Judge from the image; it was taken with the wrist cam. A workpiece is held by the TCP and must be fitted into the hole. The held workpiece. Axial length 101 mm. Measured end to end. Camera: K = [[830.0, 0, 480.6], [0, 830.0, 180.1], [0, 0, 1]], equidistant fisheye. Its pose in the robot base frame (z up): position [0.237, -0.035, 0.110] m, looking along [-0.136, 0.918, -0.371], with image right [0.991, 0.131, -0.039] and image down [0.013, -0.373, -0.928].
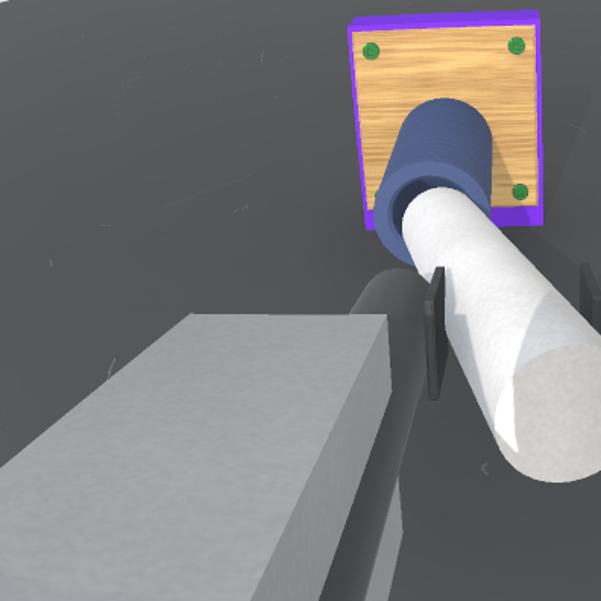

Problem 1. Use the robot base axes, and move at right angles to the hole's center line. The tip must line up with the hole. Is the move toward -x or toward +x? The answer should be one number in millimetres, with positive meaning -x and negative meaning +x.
2.7

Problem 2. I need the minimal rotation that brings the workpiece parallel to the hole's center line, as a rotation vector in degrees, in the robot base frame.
[11, 1, -13]

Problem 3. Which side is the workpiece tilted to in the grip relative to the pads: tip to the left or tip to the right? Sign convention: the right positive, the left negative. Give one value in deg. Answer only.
-13
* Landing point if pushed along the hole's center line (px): (442, 216)
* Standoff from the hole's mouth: 5.8 mm

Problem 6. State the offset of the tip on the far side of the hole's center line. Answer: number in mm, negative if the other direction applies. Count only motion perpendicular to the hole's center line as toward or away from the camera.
-0.7

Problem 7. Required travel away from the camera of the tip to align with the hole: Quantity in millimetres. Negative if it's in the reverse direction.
0.7
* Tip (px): (441, 226)
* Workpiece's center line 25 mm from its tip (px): (459, 253)
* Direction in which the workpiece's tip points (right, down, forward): [-0.20, -0.17, 0.97]

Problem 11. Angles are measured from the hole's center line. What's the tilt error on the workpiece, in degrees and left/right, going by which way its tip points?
10° left

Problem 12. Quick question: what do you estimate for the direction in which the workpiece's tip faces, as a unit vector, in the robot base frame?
[-0.33, 0.92, -0.19]
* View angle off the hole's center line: 25°
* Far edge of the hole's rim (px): (425, 252)
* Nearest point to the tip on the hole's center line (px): (429, 227)

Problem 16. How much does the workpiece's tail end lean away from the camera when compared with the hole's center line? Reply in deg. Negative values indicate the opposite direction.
-14

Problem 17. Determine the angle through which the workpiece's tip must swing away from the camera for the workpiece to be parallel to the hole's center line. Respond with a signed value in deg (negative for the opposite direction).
-14
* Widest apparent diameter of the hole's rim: 80 px
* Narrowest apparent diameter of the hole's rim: 73 px
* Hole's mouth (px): (431, 217)
